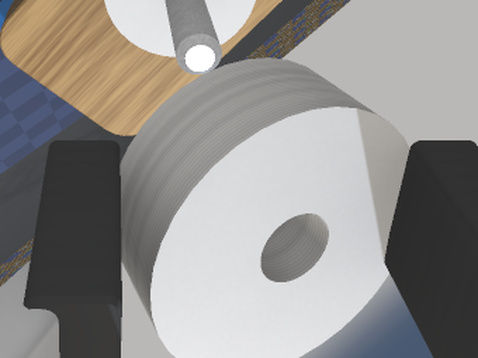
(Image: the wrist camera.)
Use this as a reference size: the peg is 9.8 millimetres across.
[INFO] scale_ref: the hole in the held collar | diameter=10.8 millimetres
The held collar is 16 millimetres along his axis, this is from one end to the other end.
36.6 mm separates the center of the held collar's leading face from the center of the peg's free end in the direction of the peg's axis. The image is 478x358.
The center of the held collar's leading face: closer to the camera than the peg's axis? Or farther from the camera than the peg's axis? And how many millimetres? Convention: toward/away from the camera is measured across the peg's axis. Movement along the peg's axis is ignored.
2.0 mm farther
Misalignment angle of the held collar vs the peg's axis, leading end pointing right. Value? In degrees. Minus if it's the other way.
-20
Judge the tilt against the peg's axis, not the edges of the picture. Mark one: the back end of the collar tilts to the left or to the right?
right
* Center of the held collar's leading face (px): (236, 181)
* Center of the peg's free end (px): (200, 58)
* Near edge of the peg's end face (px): (196, 45)
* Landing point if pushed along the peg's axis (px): (204, 65)
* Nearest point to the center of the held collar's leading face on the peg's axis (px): (230, 171)
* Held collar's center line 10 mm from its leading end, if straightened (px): (249, 228)
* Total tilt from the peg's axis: 20°
